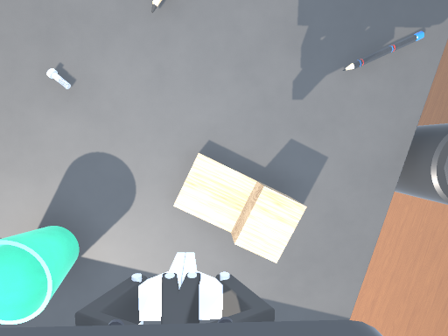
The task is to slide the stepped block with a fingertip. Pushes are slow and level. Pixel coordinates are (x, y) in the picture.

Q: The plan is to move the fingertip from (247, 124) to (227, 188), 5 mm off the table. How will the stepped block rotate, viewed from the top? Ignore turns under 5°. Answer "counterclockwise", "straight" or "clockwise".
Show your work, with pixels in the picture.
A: In the picture, it goes mostly down.
The center of mass is at (248, 210).
The push's line passes left of the center of mass.
Pushing down, left of the center of mass, turns it counterclockwise.
Answer: counterclockwise
